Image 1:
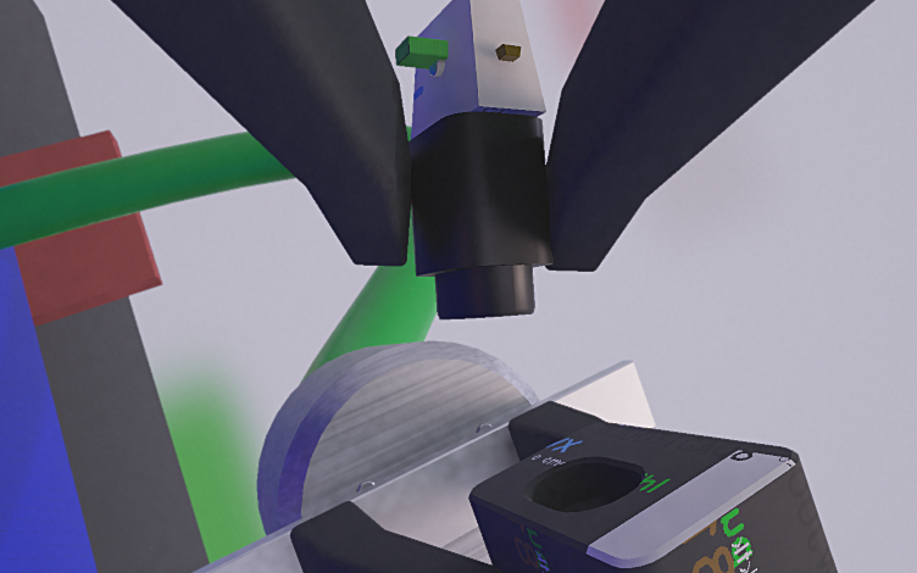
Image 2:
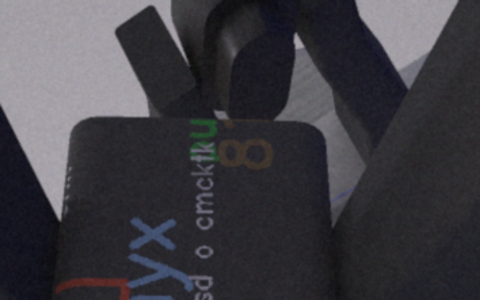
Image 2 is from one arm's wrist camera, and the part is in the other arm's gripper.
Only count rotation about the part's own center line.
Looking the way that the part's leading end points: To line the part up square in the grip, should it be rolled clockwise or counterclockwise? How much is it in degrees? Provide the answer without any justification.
26° clockwise

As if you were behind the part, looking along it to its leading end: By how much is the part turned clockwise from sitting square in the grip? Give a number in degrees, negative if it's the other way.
-26
